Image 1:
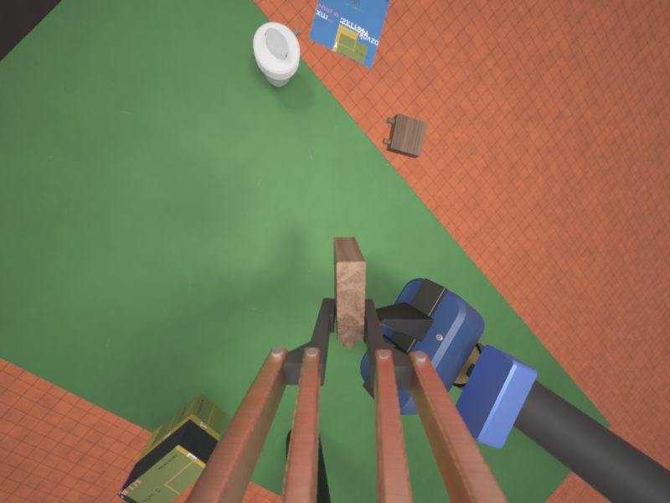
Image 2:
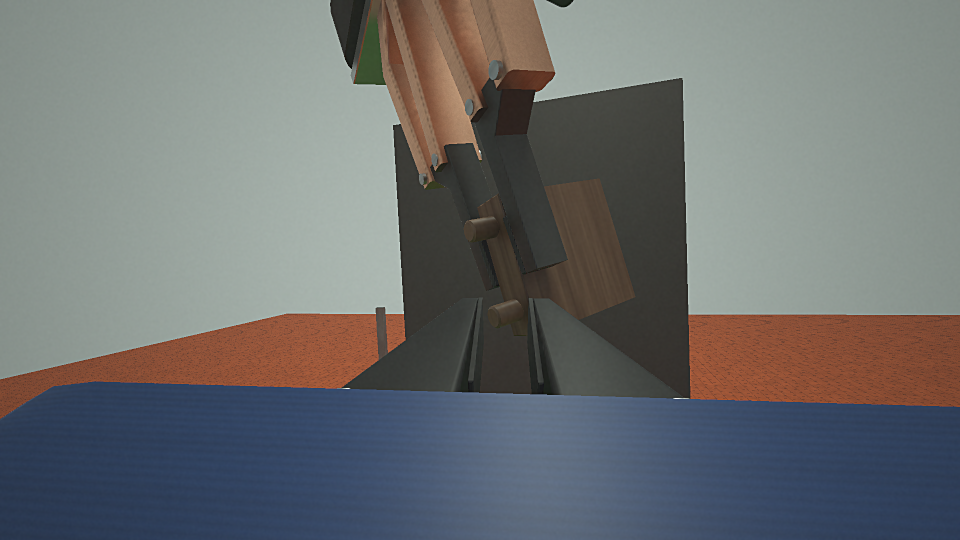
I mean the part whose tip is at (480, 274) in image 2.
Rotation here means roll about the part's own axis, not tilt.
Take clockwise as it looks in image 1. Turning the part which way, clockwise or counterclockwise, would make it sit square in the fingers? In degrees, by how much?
5° clockwise

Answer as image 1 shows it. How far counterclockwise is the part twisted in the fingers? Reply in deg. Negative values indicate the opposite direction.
5

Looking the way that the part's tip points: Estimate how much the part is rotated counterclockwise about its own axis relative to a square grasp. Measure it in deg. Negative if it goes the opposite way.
5

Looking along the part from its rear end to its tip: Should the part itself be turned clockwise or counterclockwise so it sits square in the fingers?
clockwise
